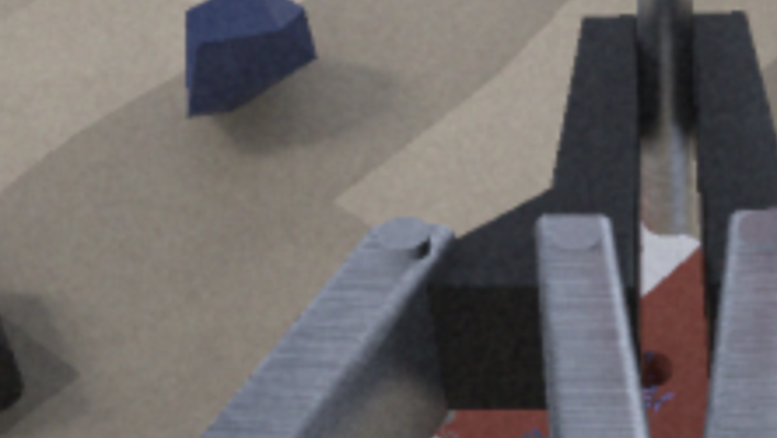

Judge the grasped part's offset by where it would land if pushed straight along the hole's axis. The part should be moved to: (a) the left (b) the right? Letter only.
a
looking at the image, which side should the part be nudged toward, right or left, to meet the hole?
left
